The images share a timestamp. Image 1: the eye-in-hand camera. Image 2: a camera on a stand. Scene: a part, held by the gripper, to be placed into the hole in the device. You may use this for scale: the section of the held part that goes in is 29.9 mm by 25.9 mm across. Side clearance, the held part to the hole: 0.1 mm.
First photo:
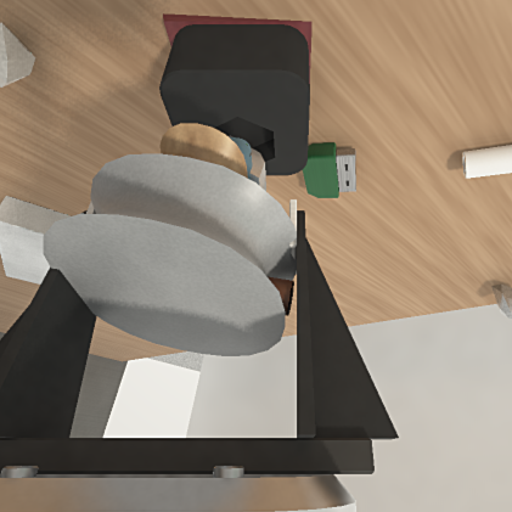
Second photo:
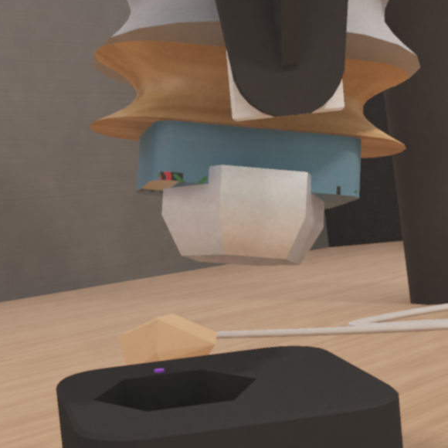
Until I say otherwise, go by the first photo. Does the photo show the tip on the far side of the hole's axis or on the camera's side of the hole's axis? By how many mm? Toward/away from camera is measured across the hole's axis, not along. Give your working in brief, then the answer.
The first photo: tip at (233, 162), hole at (242, 145)
The second photo: tip at (241, 260), hole at (175, 389)
Let g be the gap along the axis, d the offset away from the first photo's camera, and s the offset to the right in the first photo
s ≈ -2.4 mm
In the first photo it looks 6.3 mm out along the axis: 0.72 g + 0.69 d + 0.01 s = 6.3
In the second photo it looks 14.0 mm across the axis (right is positive): -1.0 d - 0.03 s = 14.0
Solving: g = 22.1 mm, d = -13.9 mm
=> camera's side, 13.9 mm
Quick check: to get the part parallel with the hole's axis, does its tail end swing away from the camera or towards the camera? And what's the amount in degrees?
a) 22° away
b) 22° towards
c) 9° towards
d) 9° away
d
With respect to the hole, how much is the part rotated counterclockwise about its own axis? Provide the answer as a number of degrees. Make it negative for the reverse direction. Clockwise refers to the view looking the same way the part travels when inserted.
0
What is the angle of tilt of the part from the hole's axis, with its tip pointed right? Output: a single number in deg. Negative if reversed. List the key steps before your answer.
Tip at (233, 162)
50 mm back along its center line: (176, 283)
If it were straight, that would be at (216, 303)
The difference has a component of 40.6 px left
At about 3.94 px/mm, that's 40.6 / 3.94 = 10.3 mm
Its tail end leans asin(10.3 / 50) = 12° that way, so its tip points right
=> 12
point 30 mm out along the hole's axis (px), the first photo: (235, 205)
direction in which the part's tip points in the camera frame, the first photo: [0.17, -0.70, 0.69]
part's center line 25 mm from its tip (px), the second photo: (248, 124)
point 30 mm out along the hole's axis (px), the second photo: (159, 224)
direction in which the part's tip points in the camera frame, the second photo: [-0.07, 0.99, -0.11]
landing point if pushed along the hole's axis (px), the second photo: (252, 379)
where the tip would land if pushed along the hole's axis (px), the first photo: (239, 118)
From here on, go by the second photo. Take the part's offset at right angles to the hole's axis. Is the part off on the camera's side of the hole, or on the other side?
the other side
